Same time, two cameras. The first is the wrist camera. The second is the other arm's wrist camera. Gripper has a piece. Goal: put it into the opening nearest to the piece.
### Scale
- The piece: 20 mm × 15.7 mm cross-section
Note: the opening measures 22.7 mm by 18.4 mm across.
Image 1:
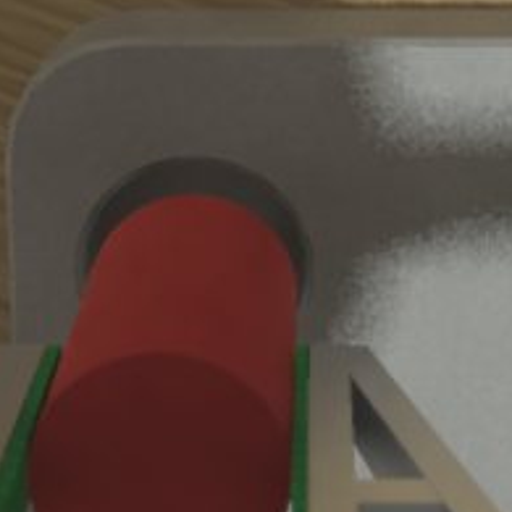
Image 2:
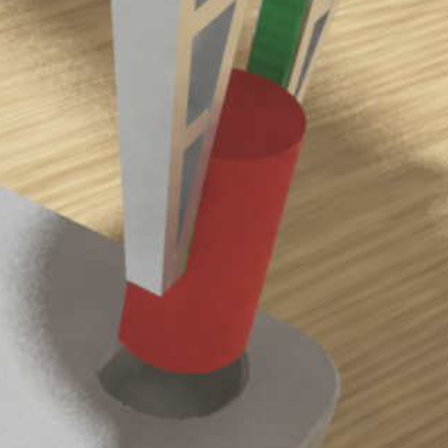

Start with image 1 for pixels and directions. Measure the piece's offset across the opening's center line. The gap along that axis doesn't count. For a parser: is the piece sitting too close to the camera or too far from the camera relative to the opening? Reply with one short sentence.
It is too close to the camera.
